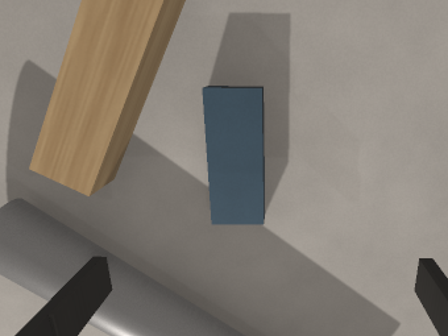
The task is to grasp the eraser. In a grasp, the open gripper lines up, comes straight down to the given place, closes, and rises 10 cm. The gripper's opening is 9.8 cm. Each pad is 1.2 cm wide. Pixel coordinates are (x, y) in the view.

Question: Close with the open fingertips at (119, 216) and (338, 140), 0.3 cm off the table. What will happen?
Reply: It's held firmly, and lifts cleanly.
